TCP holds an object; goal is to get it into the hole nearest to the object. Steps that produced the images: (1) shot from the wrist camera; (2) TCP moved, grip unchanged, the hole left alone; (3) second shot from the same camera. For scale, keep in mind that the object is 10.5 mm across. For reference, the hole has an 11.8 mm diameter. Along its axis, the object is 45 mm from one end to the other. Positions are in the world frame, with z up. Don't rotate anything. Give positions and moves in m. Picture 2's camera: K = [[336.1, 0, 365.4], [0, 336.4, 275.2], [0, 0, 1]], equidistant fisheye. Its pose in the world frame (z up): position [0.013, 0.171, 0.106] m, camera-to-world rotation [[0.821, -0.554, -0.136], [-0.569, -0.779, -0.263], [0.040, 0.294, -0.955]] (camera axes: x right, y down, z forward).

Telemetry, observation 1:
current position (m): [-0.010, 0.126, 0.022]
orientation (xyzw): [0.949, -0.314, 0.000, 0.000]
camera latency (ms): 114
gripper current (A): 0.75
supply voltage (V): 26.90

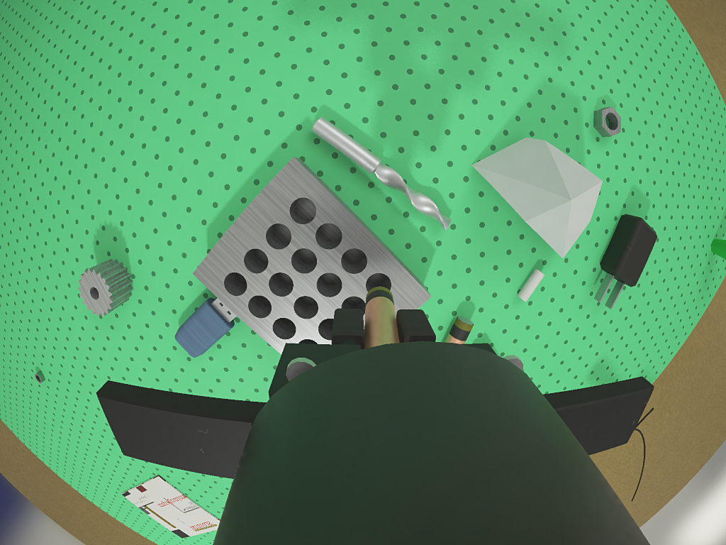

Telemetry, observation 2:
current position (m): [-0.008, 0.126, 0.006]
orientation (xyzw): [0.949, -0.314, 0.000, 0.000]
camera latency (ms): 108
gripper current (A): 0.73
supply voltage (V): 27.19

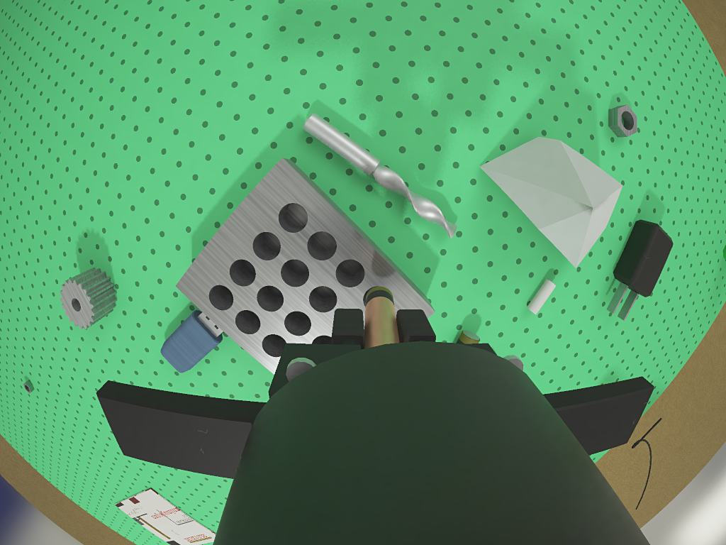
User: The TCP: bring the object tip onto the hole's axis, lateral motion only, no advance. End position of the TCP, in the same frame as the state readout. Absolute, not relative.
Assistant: [-0.011, 0.122, 0.006]
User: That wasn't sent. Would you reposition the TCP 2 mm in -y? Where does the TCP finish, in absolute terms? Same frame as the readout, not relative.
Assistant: [-0.008, 0.124, 0.006]
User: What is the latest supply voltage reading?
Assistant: 27.19 V
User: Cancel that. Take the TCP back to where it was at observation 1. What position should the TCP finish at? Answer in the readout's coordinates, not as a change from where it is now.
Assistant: [-0.010, 0.126, 0.022]
